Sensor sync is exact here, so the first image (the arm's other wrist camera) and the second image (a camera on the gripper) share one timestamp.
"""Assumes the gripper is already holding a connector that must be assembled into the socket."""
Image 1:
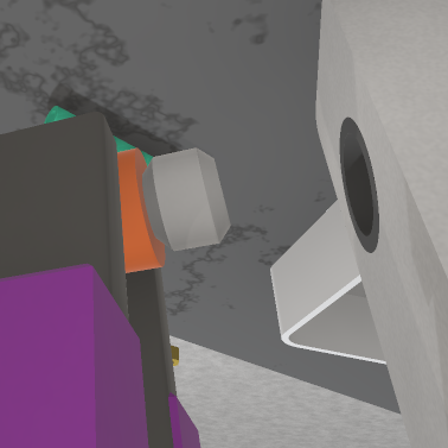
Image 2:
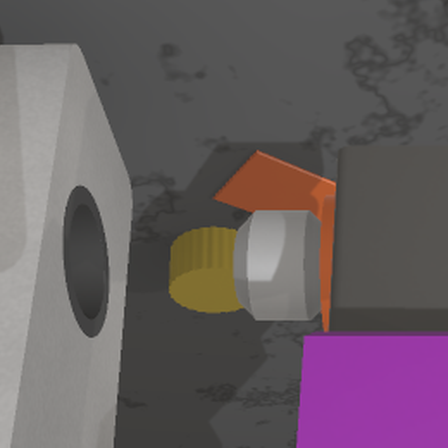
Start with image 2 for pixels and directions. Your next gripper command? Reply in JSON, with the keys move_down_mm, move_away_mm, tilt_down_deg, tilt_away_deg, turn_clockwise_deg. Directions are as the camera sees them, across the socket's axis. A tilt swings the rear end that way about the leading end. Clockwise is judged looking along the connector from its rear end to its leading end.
{"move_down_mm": -2.0, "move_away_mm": -0.9, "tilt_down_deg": -3, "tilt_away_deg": 7, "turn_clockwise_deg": 0}
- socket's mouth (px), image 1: [357, 183]
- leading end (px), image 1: [222, 191]
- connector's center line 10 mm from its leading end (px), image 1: [170, 201]
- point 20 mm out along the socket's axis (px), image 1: [242, 190]
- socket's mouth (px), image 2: [88, 261]
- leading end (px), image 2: [241, 265]
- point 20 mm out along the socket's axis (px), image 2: [216, 254]
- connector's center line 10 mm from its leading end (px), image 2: [302, 265]
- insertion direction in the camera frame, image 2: [-0.99, 0.06, -0.13]
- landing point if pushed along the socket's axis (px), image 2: [90, 274]
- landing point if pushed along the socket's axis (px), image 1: [360, 182]
